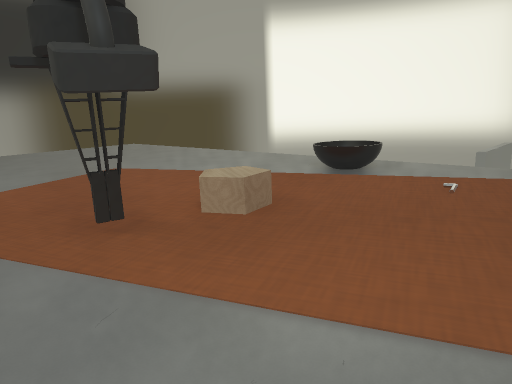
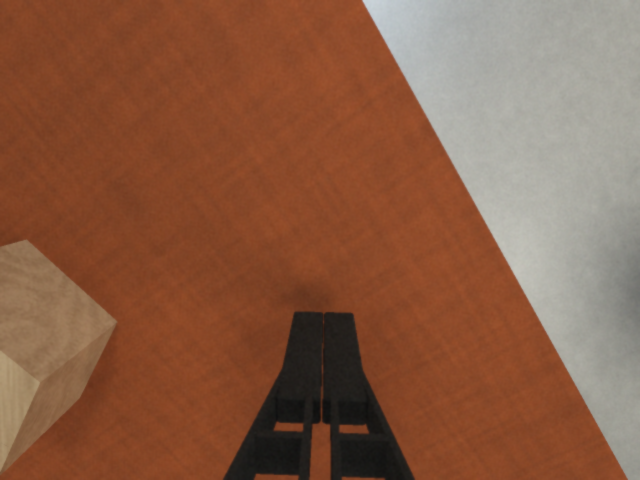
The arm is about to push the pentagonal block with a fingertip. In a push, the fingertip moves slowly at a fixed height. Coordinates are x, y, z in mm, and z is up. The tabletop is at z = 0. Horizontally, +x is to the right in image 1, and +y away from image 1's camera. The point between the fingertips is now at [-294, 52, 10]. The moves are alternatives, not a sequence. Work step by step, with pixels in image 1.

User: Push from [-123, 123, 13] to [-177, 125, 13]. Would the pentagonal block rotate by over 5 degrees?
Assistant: Center of mass: [233, 188]
Path: [307, 189] to [253, 191]
The line of the push goes through the center of mass.
That leaves almost no lever to turn it.
Answer: No

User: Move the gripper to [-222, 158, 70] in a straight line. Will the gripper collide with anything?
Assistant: Path of the gripper's tip: [110, 220] to [209, 135]
Height above the table: 10 mm to 70 mm
Nothing is in the way.
Answer: No.

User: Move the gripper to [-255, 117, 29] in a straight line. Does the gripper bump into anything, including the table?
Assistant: Path of the gripper's tip: [110, 220] to [173, 180]
Height above the table: 10 mm to 29 mm
Nothing is in the way.
Answer: No
